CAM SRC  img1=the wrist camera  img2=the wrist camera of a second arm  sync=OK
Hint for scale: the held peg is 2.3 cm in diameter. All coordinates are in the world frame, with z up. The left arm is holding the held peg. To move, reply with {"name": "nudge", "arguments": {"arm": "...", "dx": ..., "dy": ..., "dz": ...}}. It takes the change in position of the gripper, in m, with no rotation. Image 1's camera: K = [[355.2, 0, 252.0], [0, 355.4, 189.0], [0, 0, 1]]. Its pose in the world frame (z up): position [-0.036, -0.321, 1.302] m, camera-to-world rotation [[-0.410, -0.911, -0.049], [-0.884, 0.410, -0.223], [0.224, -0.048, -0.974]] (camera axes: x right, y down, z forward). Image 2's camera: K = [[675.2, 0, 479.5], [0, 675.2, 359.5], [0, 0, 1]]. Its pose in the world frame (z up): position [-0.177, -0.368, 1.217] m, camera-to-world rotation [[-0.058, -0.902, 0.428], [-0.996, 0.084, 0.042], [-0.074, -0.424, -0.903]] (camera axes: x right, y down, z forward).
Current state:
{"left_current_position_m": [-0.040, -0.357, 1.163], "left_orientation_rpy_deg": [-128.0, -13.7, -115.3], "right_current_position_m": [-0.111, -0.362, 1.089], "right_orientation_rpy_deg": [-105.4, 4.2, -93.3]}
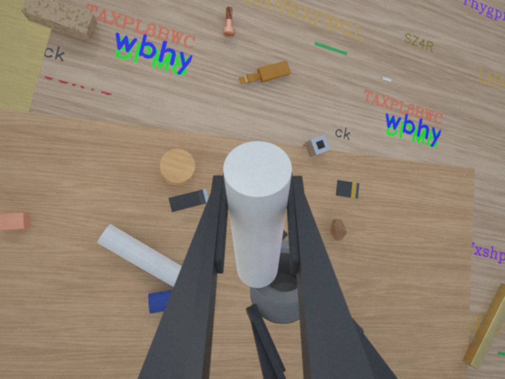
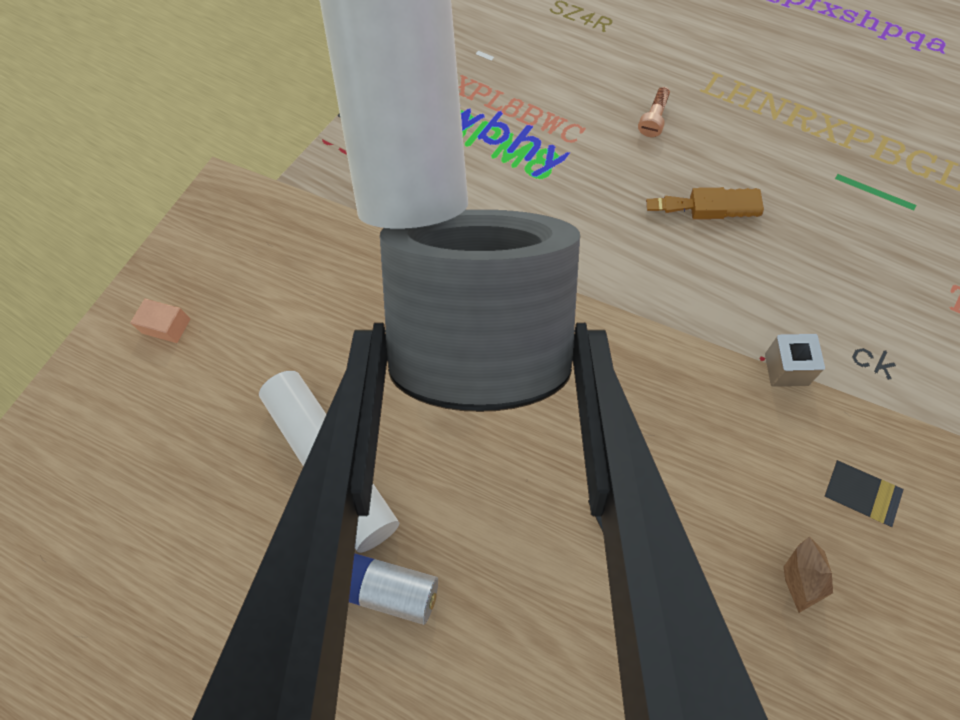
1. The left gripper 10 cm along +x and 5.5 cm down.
{"name": "nudge", "arguments": {"arm": "left", "dx": 0.100, "dy": 0.000, "dz": -0.055}}

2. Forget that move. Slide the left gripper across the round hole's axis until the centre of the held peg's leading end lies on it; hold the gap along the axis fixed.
{"name": "nudge", "arguments": {"arm": "left", "dx": -0.006, "dy": -0.014, "dz": 0.003}}
